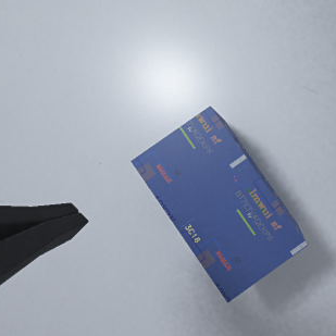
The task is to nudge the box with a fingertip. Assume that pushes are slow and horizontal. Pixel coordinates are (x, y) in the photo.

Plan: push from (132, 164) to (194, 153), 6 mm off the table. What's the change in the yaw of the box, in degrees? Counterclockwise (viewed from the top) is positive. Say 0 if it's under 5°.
-26
